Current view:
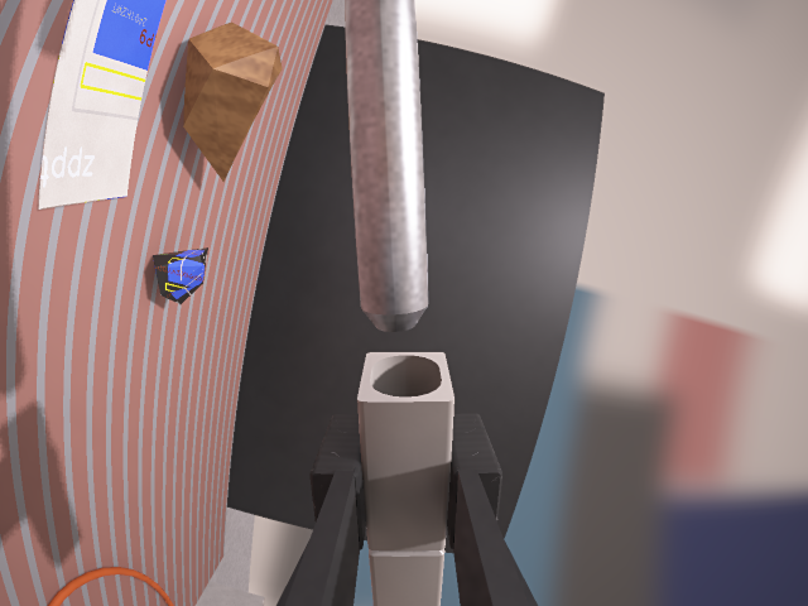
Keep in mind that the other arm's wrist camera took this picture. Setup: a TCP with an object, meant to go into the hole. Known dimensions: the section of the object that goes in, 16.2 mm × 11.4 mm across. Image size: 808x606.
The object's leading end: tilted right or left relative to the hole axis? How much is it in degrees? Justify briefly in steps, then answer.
Leading end at [395, 322]
50 mm back along its center line: [381, 31]
If it were straight, that would be at [393, 31]
The difference has a component of 12.1 px left
At about 6.08 px/mm, that's 12.1 / 6.08 = 2.0 mm
Its rear end leans asin(2.0 / 50) = 2° that way, so its leading end points right
Answer: right, 2°

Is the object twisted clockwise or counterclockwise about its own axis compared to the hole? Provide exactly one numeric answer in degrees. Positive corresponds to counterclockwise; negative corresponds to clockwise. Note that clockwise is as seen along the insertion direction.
+2

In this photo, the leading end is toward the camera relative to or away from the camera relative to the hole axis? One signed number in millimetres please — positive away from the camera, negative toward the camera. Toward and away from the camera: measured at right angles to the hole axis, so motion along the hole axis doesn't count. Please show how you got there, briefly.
Leading end at [395, 322], hole at [405, 374]
Gap along the axis ≈ 10.0 mm
Pushed straight in, it lands at [396, 374]
Its miss has a component of 0.1 px away from the camera
Scale that way ≈ 2.36 px/mm
Offset = 0.1 / 2.36 = 0.0 mm
Answer: 0.0

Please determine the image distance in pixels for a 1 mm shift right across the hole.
5.5

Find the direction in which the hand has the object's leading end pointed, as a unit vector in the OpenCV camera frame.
[0.05, 0.96, 0.28]

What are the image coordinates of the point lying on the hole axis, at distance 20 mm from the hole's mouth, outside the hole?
[405, 266]

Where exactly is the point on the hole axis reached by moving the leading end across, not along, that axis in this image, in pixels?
[405, 322]
